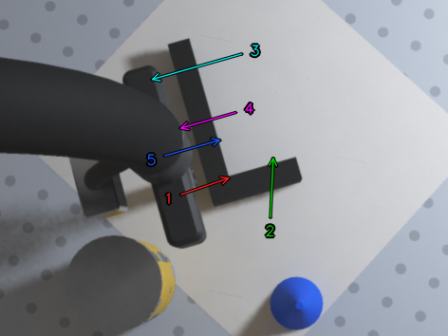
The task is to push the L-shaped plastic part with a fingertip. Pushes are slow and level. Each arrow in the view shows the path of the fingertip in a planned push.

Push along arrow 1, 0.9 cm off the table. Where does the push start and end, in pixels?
From (180, 194) to (228, 178)

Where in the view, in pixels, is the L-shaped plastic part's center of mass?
(220, 139)

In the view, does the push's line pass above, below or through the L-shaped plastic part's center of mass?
Below it

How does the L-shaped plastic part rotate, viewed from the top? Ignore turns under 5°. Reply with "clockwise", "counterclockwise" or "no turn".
counterclockwise
